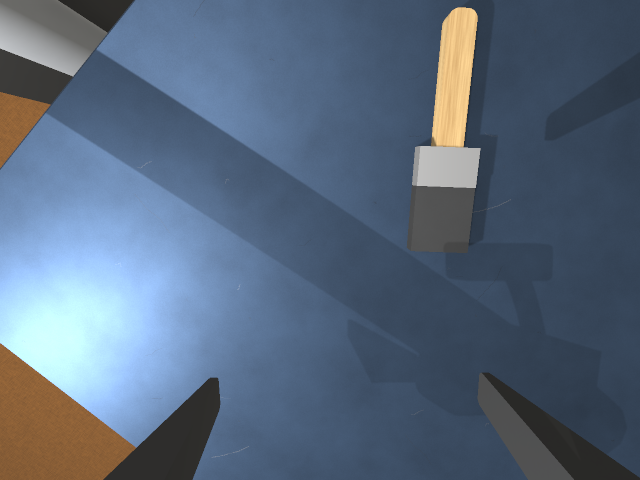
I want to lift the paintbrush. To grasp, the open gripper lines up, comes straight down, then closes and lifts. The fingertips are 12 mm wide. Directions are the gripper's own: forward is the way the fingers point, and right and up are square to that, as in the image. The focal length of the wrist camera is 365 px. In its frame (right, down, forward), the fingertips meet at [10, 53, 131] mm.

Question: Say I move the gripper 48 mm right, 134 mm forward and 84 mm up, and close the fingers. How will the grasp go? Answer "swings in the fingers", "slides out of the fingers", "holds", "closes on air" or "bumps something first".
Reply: bumps something first

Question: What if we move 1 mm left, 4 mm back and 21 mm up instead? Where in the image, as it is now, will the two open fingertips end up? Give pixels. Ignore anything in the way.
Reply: [208, 342] and [482, 337]

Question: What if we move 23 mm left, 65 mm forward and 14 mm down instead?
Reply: [210, 342] and [381, 339]

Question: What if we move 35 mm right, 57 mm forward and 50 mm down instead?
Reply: [319, 411] and [492, 408]

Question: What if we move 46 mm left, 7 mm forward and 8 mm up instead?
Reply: [100, 363] and [350, 358]

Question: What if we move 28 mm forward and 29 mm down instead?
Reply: [240, 411] and [446, 407]

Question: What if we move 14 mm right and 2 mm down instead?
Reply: [258, 396] and [516, 391]
